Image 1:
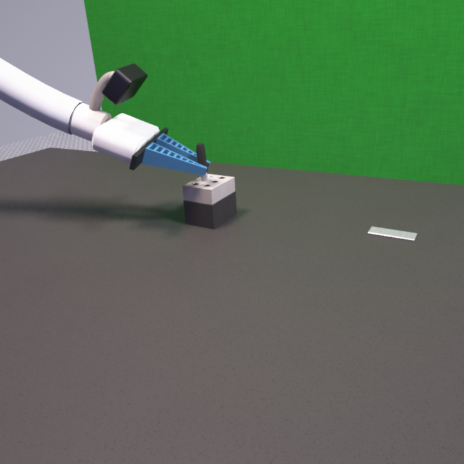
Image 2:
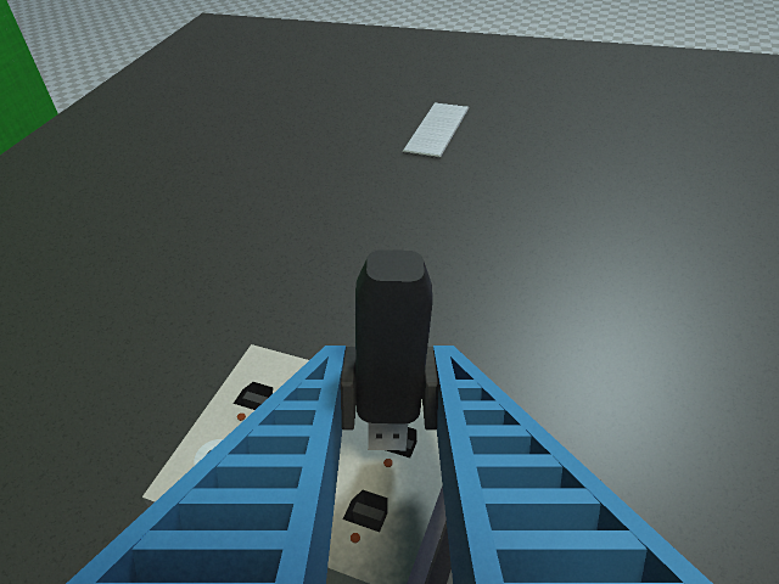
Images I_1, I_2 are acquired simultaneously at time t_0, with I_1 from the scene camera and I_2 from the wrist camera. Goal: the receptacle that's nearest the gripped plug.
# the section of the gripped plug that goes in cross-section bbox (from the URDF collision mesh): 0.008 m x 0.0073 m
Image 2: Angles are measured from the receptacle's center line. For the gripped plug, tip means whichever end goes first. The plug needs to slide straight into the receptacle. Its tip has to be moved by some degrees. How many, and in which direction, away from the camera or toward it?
2.1 degrees, toward the camera.
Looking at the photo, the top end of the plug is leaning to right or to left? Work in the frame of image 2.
right
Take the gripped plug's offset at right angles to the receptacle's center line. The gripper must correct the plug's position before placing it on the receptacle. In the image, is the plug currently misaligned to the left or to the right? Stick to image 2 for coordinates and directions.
To the left
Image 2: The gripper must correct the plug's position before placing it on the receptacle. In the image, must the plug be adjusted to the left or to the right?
To the right
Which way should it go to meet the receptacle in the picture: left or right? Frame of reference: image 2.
Right
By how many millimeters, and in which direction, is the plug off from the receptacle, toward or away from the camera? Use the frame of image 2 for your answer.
3 mm toward the camera
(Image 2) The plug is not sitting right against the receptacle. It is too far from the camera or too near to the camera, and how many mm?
Too near to the camera, by 3 mm.
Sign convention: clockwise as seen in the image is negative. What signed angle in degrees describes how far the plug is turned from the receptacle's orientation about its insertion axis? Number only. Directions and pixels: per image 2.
21.4
